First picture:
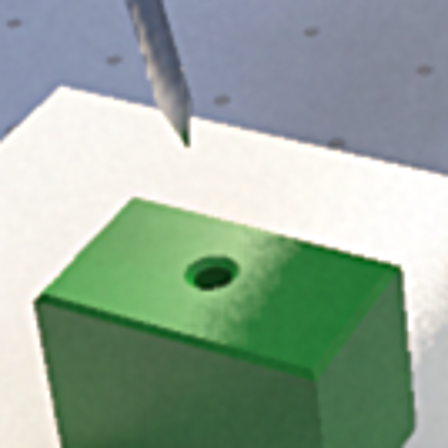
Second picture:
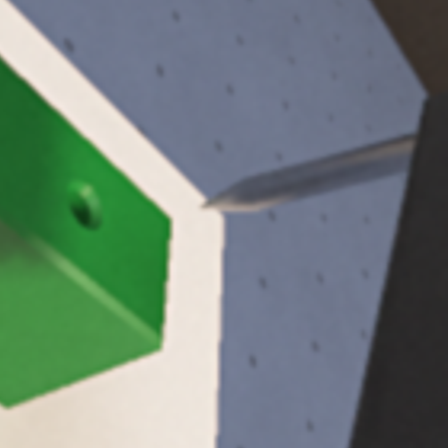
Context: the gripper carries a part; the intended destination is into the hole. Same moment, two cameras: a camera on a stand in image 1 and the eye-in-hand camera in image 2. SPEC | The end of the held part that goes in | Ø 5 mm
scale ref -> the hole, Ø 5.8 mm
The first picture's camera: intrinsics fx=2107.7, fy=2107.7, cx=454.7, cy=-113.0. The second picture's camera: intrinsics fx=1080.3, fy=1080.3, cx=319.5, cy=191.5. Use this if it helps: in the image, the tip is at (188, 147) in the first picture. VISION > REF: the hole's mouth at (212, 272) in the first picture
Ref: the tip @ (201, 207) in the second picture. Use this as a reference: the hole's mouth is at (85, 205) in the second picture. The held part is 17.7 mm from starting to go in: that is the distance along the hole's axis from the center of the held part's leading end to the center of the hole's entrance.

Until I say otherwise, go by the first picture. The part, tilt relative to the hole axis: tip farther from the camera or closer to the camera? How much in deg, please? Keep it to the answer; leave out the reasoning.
closer, 7°
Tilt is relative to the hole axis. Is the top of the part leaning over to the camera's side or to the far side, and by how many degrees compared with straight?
To the far side, 7 degrees.
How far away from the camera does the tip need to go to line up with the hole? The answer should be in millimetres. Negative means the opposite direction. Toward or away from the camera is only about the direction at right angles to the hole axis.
-7
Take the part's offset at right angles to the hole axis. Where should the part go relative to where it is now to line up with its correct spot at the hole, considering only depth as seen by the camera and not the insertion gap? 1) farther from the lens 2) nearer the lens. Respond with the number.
2
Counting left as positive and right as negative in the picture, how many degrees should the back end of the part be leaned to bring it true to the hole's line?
-8°
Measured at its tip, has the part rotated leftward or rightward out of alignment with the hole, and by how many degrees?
Rightward, 8°
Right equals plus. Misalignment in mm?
-1 mm
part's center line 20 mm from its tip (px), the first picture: (151, 26)
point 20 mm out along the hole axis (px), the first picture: (196, 160)
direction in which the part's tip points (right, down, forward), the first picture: [0.21, 0.90, 0.39]
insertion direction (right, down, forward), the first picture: [0.05, 0.88, 0.48]
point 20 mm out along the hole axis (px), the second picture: (196, 155)
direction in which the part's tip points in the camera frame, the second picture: [-0.94, 0.24, 0.24]
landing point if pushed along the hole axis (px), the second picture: (102, 249)
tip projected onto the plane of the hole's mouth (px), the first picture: (201, 244)
